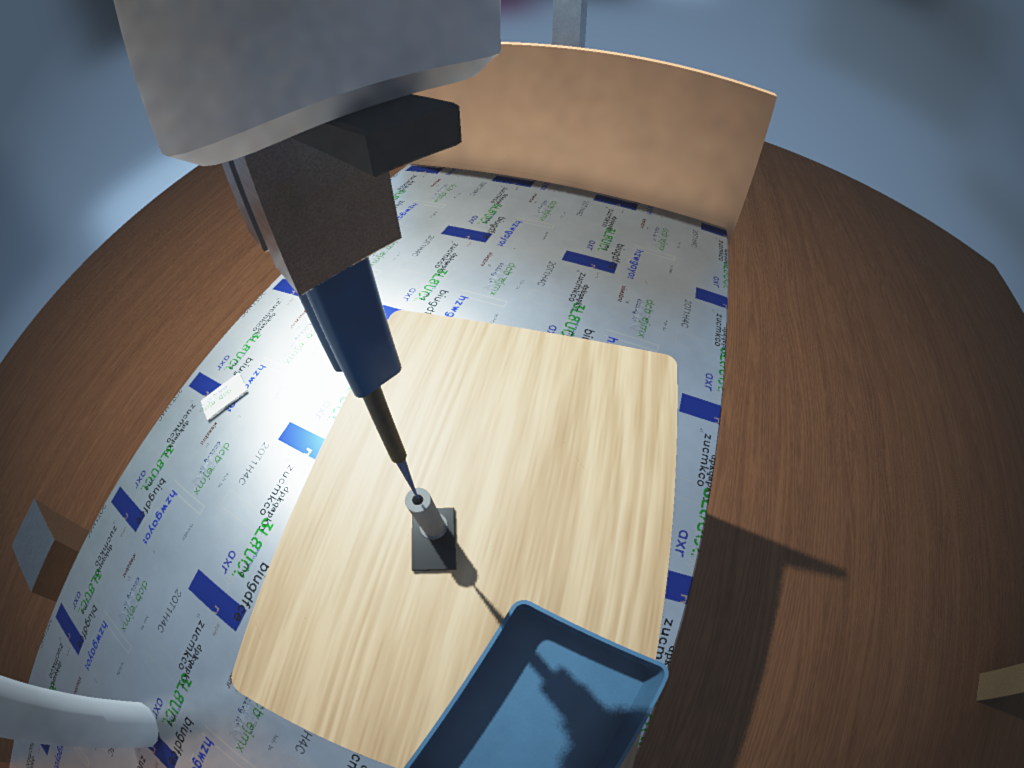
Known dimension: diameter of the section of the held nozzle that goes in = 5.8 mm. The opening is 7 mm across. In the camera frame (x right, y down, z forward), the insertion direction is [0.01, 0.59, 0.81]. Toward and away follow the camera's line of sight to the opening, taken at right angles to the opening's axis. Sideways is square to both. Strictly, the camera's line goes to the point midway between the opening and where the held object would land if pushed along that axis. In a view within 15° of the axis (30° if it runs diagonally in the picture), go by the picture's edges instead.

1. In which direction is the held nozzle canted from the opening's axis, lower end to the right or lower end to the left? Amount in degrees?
Left, 2.3°

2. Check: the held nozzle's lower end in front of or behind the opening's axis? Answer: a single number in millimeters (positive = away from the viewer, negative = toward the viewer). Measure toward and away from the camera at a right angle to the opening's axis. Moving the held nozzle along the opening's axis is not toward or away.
-0.8

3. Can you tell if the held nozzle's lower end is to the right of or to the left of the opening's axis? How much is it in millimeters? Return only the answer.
Right, 0.6 mm
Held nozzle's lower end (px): [417, 497]
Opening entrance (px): [417, 499]
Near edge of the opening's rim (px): [420, 504]
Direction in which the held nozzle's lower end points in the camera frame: [-0.03, 0.60, 0.80]
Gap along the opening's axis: 5.2 mm
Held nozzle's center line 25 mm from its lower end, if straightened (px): [407, 481]
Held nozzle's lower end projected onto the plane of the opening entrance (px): [419, 500]
